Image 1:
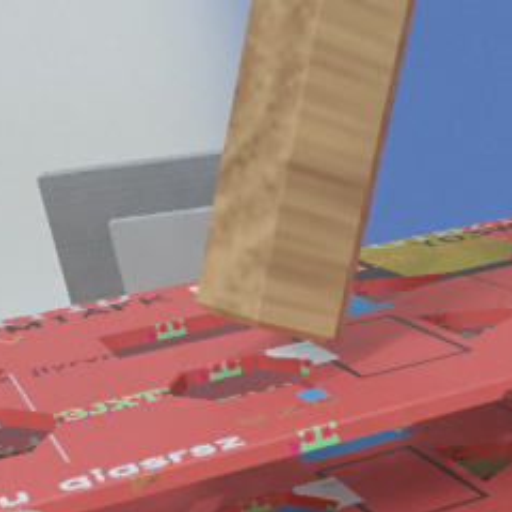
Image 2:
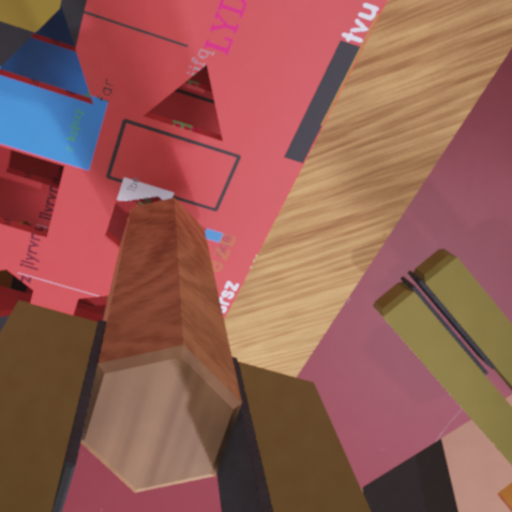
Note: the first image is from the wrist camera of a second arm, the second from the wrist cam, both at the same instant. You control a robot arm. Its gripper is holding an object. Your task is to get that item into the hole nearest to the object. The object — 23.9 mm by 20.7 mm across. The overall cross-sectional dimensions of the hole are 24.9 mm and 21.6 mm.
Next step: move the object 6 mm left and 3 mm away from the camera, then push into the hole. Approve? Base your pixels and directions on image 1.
Not yet. Swing the object's rear end 23.0 degrees left and 8.5 degrees towards the camera, pivoting on its leading end. Then make that move, and push it straight in.
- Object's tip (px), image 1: [270, 326]
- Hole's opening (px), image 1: [240, 375]
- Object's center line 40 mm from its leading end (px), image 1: [327, 48]
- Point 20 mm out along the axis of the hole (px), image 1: [213, 244]
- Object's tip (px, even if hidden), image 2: [161, 237]
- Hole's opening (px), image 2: [146, 230]
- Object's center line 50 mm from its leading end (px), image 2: [160, 298]
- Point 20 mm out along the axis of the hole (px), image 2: [137, 276]
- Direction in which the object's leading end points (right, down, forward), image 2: [0.00, -0.27, 0.96]
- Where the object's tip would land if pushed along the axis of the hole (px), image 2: [164, 221]
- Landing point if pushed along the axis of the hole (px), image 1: [279, 373]
